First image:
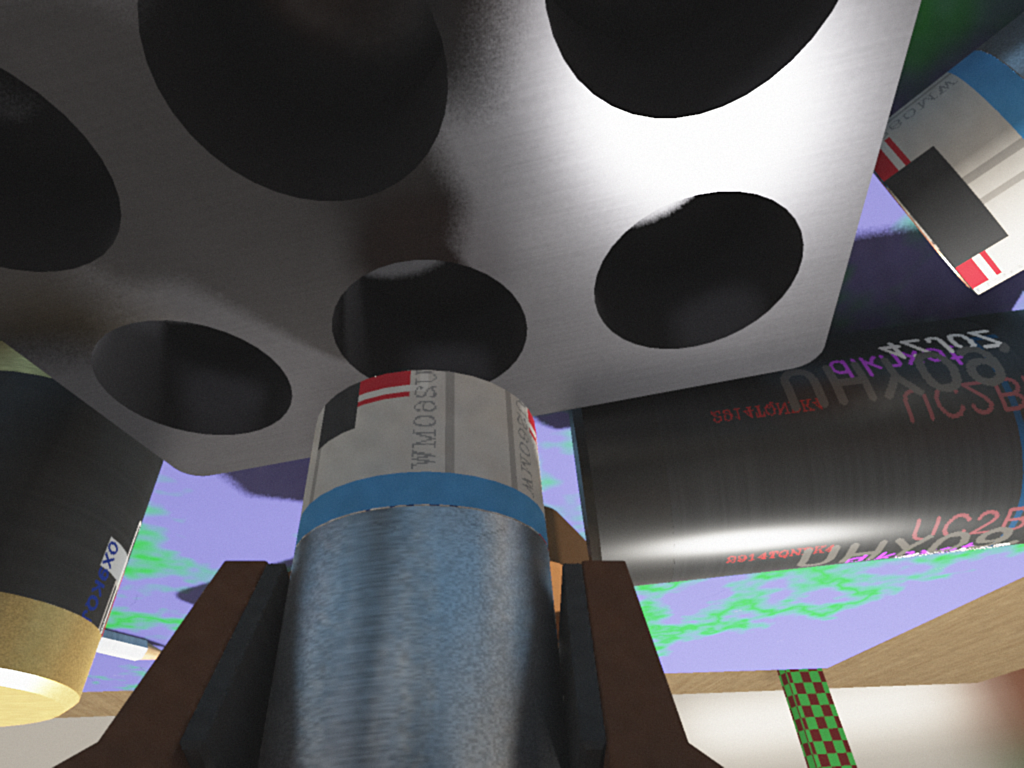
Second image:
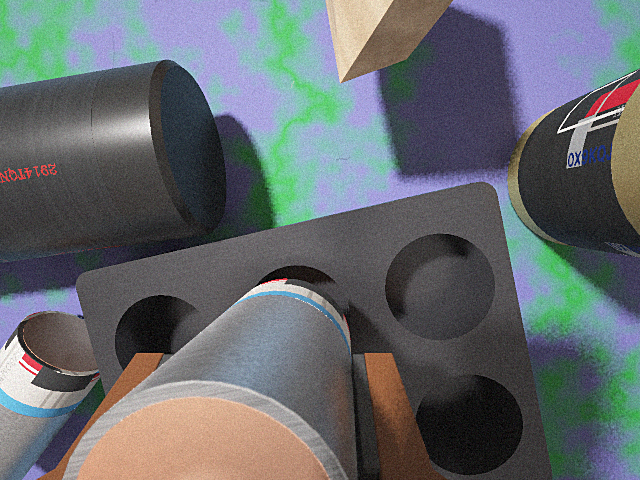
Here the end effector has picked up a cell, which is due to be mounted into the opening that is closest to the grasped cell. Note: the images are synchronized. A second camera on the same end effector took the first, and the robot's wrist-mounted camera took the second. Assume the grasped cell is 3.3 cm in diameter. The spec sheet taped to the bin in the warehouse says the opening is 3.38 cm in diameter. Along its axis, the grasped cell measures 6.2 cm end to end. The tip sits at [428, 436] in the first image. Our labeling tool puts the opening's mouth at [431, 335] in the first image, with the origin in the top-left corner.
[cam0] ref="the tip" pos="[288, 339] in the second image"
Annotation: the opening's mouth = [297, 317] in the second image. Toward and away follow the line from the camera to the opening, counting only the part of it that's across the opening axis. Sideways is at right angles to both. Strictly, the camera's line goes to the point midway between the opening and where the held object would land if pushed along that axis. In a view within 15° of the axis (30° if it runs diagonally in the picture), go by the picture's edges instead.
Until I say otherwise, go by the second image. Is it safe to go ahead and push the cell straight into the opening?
Yes. It's lined up and straight, so slide it straight in.
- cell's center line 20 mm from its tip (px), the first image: [424, 563]
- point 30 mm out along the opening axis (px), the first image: [426, 487]
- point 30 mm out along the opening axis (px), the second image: [282, 352]
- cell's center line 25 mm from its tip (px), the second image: [269, 381]
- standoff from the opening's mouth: 21 mm
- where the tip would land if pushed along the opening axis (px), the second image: [297, 317]
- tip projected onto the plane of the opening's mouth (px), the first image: [431, 335]
